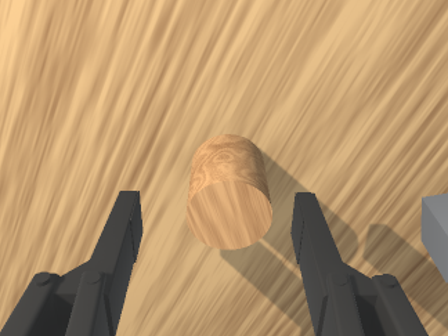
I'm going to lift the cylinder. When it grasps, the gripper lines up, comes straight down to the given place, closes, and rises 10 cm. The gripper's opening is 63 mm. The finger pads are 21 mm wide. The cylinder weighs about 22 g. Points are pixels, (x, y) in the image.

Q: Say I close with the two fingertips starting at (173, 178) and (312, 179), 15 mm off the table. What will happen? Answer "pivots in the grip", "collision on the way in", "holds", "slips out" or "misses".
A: holds
